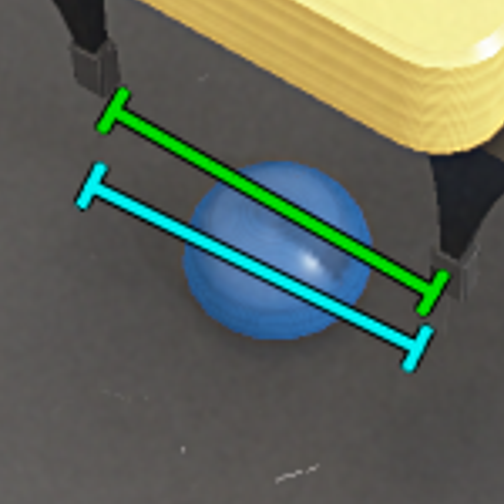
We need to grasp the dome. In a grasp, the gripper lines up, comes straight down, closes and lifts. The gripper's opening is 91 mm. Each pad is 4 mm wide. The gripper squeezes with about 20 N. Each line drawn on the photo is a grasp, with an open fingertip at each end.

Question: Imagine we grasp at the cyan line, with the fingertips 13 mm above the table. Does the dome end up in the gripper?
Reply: No
